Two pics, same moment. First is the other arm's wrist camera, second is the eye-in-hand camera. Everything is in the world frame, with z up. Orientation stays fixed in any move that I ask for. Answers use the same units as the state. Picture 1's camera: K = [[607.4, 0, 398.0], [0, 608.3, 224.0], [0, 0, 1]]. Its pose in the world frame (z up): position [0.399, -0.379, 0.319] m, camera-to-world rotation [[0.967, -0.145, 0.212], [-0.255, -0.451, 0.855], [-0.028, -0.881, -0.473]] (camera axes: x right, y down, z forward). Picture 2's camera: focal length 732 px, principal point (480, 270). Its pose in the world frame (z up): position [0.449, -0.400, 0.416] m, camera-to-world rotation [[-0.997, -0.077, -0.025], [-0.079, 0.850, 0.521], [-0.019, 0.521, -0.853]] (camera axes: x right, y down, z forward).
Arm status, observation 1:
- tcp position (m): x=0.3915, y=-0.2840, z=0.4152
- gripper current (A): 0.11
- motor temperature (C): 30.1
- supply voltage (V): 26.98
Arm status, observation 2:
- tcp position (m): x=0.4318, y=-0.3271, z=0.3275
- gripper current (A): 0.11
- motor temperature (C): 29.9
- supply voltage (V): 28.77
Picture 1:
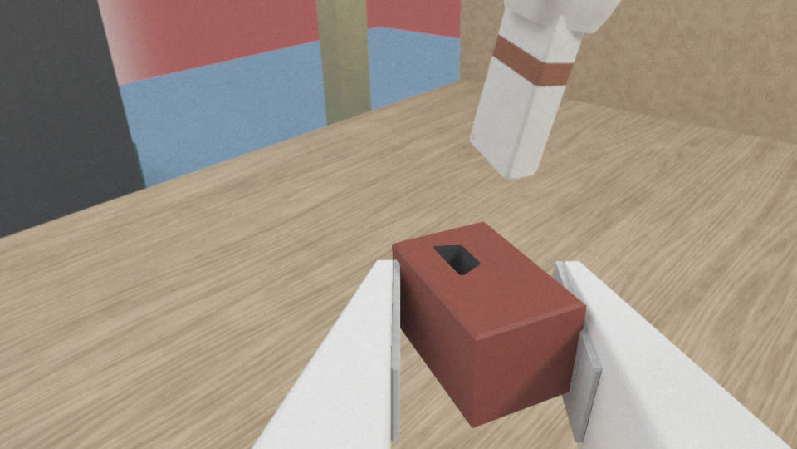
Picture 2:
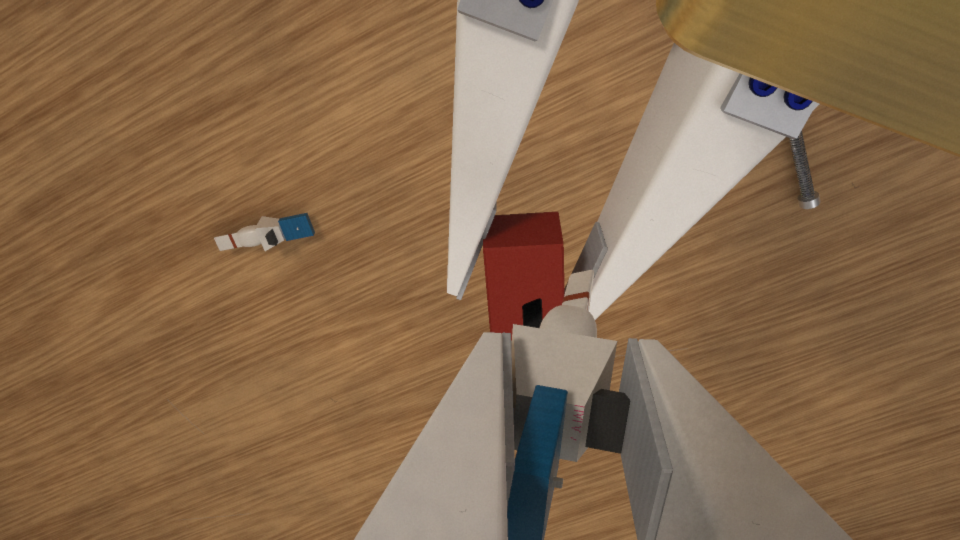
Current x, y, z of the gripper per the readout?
x=0.4318, y=-0.3271, z=0.3275
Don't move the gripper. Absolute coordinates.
x=0.4318, y=-0.3271, z=0.3275
